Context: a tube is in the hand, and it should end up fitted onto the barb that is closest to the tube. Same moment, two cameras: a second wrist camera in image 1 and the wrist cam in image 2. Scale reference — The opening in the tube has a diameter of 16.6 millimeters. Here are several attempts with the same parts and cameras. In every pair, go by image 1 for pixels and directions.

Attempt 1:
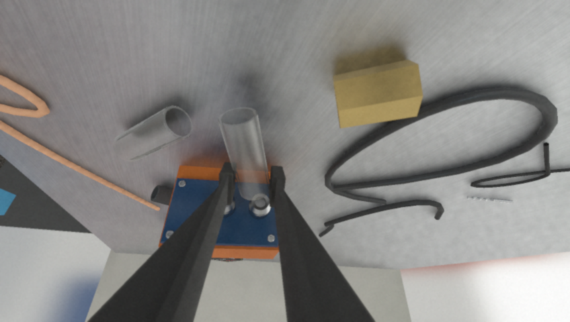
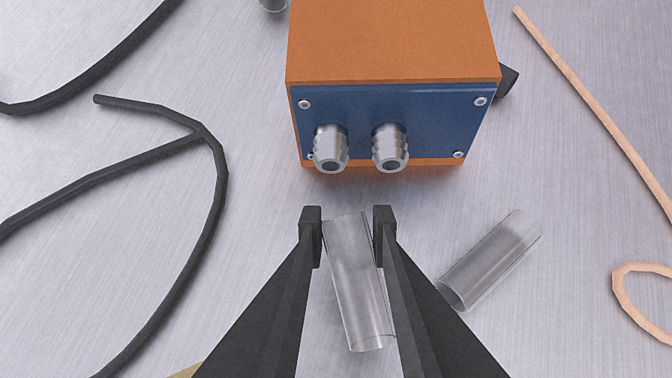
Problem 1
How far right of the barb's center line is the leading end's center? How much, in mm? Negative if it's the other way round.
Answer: -4.6
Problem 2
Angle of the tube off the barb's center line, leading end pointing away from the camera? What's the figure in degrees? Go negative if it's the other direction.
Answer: -21
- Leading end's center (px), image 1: (255, 188)

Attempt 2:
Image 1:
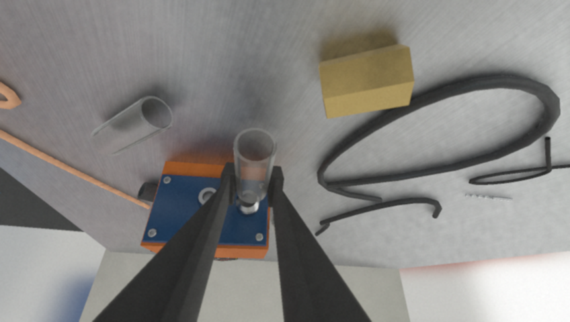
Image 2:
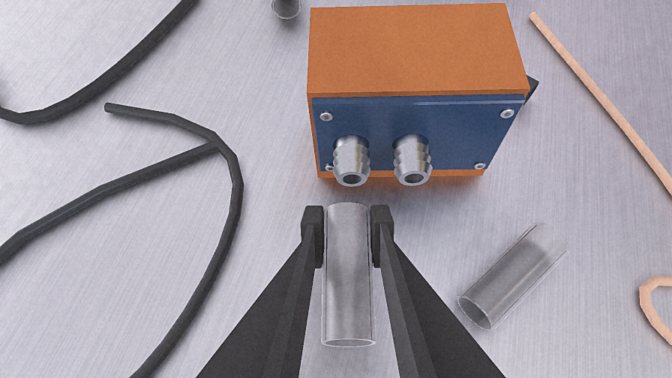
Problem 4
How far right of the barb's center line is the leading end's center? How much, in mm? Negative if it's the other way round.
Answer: 2.3
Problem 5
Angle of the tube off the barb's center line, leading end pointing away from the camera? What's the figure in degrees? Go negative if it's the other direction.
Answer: 0
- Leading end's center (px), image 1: (252, 188)

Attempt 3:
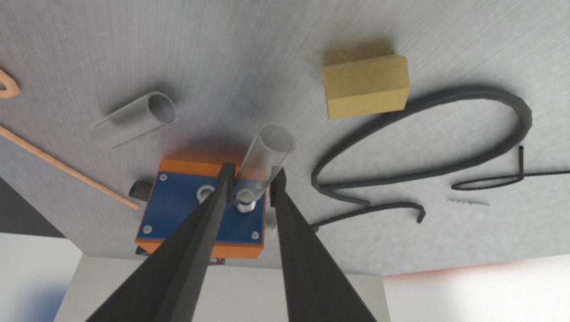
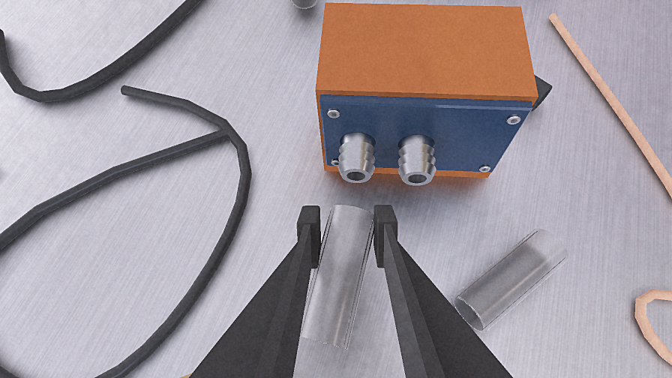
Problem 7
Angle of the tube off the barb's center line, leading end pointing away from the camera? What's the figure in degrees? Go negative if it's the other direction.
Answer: -6
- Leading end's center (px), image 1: (247, 188)

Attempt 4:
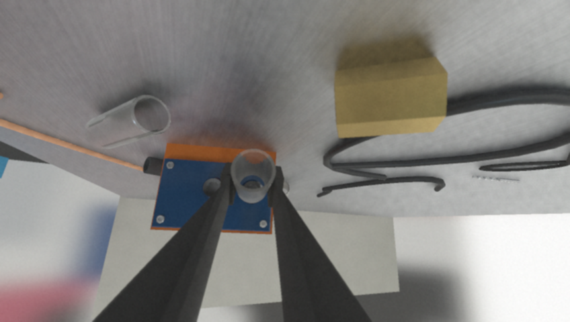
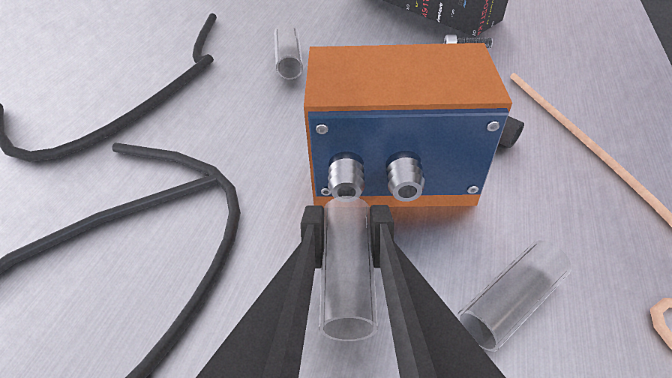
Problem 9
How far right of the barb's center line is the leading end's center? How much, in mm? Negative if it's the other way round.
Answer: -0.1
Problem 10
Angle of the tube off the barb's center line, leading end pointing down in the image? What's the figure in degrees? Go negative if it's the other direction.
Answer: 0
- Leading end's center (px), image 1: (252, 187)
